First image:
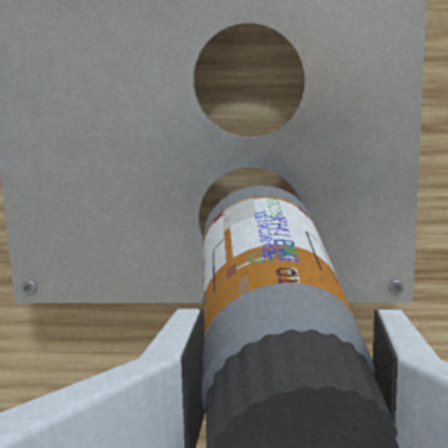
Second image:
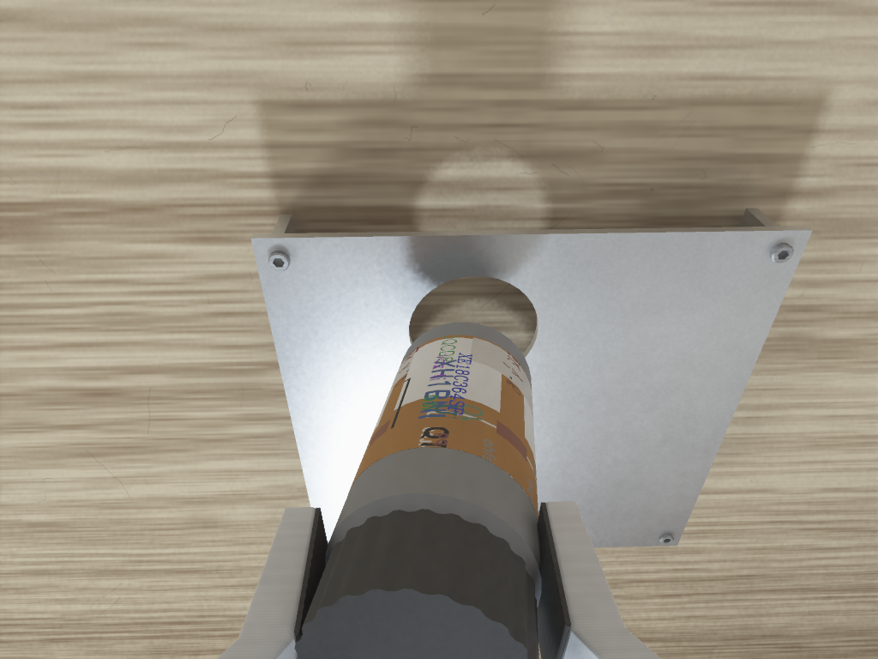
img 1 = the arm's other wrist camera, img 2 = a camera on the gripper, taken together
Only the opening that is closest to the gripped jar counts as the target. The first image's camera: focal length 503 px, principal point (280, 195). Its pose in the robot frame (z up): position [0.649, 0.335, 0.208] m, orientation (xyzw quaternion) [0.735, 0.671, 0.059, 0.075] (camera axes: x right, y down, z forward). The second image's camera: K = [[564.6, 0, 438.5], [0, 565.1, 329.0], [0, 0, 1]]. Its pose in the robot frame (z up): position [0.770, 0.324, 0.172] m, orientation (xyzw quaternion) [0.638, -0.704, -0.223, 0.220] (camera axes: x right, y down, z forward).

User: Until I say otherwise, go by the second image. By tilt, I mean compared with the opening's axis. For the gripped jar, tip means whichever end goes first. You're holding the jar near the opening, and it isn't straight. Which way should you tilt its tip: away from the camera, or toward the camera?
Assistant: toward

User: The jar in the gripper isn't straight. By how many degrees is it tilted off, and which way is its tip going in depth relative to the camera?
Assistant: 13.5°, tip away from the camera

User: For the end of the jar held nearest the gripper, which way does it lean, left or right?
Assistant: left
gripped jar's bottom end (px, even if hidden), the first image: (258, 233)
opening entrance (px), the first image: (251, 220)
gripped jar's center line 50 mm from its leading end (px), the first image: (283, 359)
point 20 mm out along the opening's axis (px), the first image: (245, 237)
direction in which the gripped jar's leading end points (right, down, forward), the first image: [-0.13, -0.39, 0.91]
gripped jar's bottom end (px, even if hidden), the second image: (465, 378)
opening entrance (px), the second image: (473, 331)
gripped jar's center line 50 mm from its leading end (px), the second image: (437, 540)
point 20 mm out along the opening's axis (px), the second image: (480, 385)
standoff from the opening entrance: 17 mm
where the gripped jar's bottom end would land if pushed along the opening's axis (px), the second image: (460, 333)
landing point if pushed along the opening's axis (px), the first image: (261, 218)

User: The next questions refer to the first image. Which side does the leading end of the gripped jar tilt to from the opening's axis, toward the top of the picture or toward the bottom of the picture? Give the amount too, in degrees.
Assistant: up, 12.4°

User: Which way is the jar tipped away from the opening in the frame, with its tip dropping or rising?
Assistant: rising

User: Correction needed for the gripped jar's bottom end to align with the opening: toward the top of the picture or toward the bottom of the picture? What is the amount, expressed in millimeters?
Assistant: 0 mm

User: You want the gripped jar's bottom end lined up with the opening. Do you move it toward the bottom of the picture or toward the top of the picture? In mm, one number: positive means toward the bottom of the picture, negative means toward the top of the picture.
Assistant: 0
